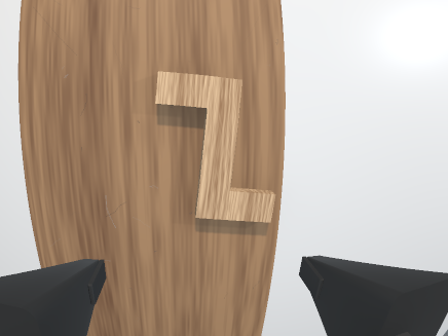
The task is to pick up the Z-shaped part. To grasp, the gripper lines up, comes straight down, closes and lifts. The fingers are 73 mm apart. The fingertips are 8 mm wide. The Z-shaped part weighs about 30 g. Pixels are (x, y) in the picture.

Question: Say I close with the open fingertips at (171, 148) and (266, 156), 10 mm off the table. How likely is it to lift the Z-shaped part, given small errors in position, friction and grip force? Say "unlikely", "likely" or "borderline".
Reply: borderline
